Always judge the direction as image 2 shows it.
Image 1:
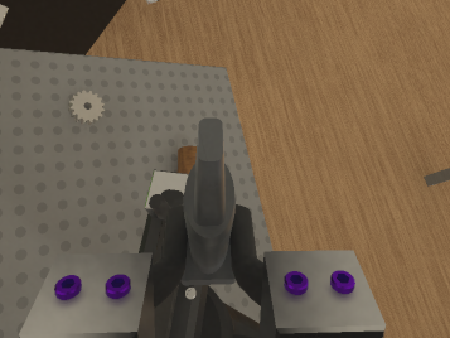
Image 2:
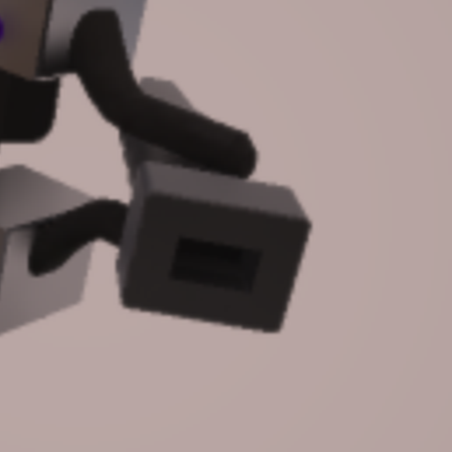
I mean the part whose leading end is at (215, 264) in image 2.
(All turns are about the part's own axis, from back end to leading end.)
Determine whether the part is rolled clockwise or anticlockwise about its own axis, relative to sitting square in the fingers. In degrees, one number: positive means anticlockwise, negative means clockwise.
-1
